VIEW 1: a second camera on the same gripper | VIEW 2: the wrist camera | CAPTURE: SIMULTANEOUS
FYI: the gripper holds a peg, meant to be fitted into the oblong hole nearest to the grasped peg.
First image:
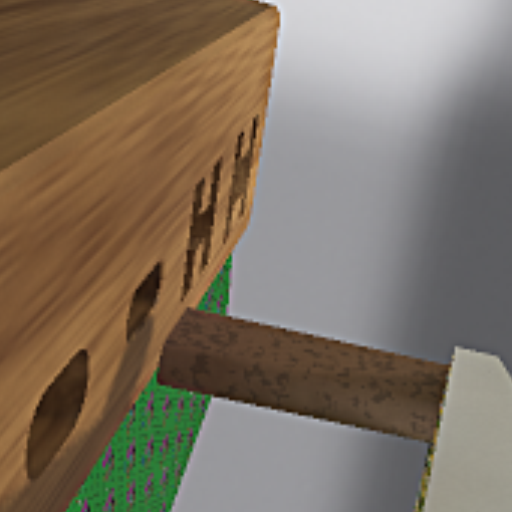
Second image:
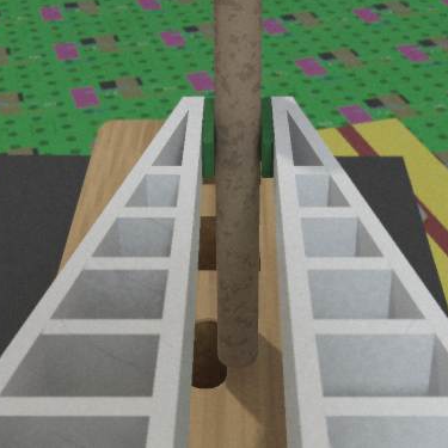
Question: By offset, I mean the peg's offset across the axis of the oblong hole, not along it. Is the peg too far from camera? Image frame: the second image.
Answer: No

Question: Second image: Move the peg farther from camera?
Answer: Yes

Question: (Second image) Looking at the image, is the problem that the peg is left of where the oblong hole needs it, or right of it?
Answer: It's right of it.

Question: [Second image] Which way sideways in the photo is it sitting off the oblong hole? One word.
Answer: right

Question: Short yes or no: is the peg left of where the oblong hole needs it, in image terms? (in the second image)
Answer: No
